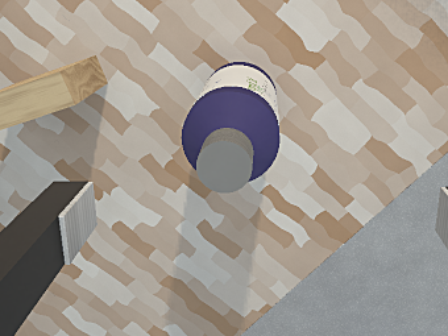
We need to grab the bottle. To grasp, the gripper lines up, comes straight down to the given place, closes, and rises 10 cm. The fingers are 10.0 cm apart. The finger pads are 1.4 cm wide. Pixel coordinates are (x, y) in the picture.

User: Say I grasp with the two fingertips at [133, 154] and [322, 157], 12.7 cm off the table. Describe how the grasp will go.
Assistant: It's held firmly, and lifts cleanly.
